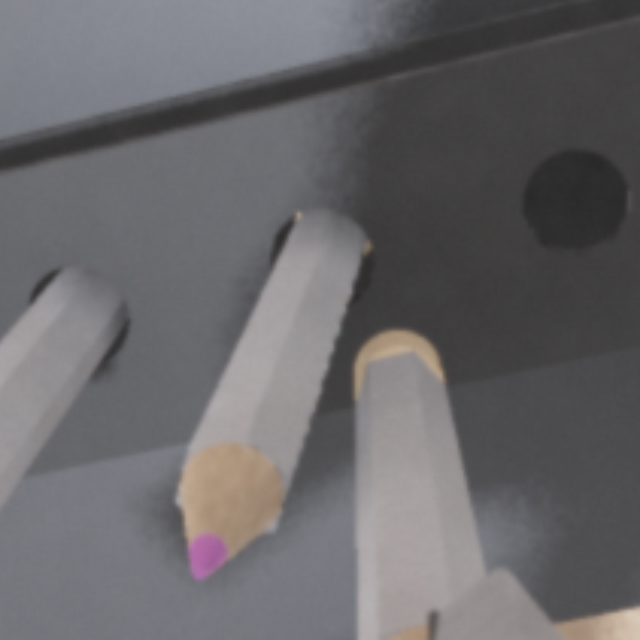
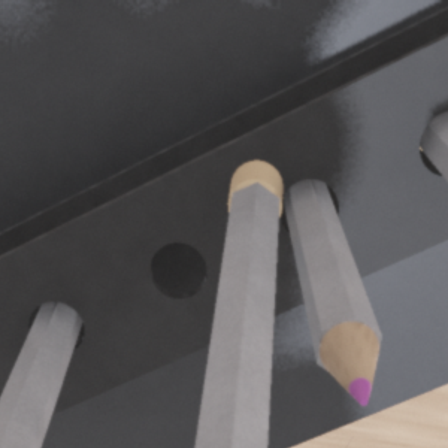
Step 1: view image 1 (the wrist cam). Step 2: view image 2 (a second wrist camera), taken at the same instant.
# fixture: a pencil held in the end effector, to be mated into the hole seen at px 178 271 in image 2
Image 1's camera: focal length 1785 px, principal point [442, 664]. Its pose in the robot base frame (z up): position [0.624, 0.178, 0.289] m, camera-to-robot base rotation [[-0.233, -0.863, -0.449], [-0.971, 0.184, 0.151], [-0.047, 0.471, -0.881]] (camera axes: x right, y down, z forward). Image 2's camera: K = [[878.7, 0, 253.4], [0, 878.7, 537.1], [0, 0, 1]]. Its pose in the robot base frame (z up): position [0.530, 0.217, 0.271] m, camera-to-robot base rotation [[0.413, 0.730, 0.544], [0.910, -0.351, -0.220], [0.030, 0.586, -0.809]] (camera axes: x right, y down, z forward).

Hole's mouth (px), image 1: [576, 203]
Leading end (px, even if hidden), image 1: [397, 371]
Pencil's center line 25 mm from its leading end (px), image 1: [404, 431]
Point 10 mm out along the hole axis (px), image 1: [577, 228]
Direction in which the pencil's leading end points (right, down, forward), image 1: [-0.05, -0.37, 0.93]
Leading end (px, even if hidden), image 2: [257, 185]
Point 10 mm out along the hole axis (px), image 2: [176, 289]
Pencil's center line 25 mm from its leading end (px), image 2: [250, 249]
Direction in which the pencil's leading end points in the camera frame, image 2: [0.04, -0.69, 0.73]
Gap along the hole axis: 9.7 mm
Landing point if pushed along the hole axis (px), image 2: [255, 171]
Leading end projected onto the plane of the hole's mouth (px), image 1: [403, 342]

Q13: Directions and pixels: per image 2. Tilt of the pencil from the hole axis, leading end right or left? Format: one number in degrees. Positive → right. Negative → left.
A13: 4

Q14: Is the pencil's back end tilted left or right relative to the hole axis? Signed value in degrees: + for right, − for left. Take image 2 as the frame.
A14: -4

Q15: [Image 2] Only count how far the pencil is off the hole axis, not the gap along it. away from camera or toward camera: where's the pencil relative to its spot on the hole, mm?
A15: toward camera, 18.9 mm

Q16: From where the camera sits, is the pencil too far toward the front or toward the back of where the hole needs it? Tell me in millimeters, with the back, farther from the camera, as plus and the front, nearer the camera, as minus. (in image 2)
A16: -18.9 mm

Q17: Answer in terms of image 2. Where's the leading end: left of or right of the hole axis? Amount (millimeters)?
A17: 14.1 mm right

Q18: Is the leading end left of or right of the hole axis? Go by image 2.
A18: Right

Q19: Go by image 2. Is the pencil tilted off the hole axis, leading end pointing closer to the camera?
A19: Yes

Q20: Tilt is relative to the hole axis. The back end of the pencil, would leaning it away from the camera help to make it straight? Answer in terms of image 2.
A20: No
